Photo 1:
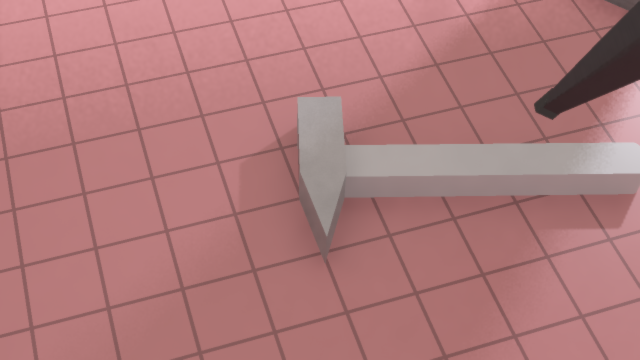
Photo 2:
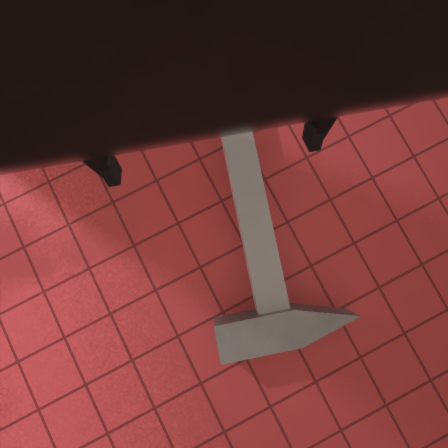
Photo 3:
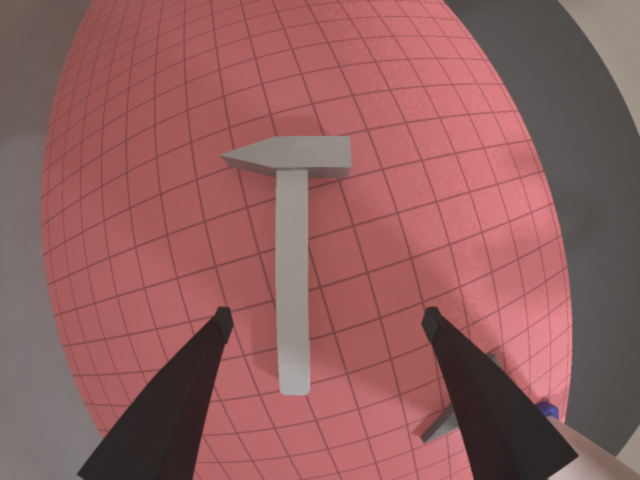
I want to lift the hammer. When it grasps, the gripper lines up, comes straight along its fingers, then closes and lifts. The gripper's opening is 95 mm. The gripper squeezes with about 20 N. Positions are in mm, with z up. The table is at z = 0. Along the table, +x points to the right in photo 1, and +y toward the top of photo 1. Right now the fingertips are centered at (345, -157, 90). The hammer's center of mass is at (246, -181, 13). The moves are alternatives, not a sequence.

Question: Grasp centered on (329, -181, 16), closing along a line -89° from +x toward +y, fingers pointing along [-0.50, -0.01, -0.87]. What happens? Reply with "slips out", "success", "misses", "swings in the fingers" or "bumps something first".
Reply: swings in the fingers

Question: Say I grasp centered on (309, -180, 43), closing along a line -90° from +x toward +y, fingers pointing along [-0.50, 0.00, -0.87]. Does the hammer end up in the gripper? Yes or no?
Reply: No
